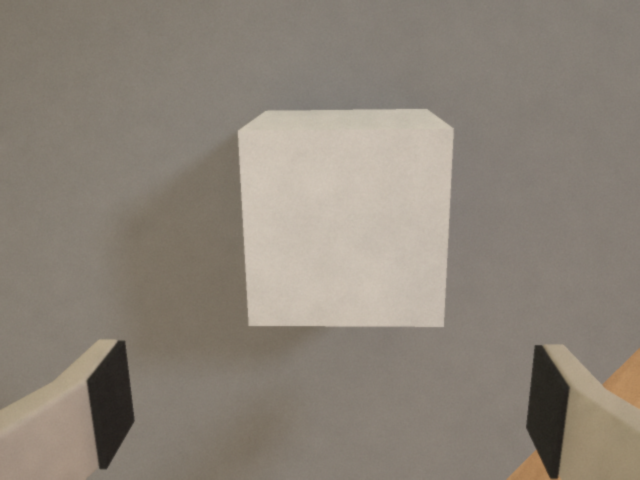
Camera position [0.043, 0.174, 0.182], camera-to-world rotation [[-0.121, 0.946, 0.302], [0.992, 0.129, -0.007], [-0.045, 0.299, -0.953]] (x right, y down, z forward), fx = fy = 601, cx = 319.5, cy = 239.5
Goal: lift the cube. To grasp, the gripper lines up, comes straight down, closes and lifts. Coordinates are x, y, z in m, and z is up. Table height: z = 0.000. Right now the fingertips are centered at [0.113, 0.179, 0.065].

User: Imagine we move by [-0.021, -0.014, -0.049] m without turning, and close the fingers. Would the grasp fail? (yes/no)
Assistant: no
